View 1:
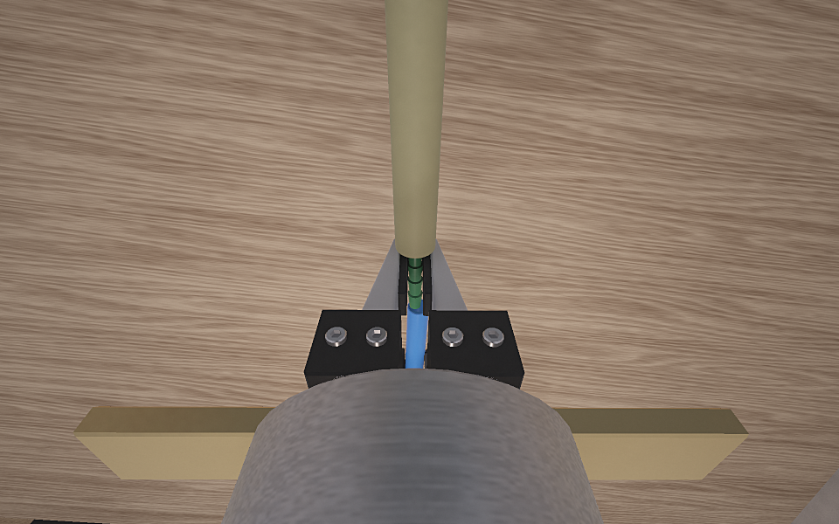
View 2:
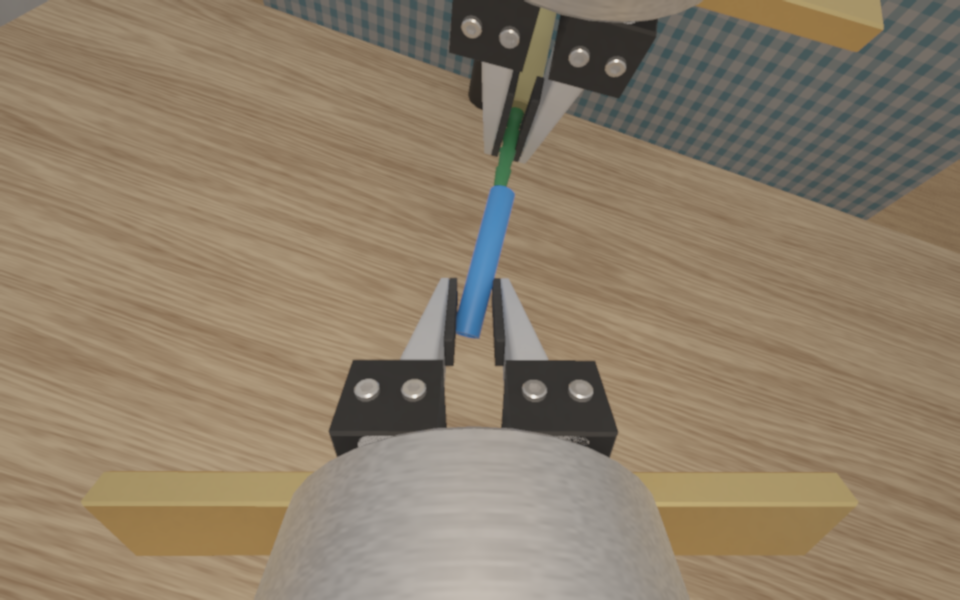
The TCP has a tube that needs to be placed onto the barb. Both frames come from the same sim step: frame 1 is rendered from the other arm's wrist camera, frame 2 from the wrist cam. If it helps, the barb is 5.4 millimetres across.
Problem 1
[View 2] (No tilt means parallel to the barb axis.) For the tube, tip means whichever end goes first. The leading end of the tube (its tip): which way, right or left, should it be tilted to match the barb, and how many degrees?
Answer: Left, 2°
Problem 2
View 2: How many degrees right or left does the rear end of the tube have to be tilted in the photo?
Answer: 2° right.
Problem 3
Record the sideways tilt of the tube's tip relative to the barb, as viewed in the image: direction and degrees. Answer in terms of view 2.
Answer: Right, 2°
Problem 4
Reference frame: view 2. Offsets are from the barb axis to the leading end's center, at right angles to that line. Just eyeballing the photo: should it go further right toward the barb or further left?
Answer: It should go further left.
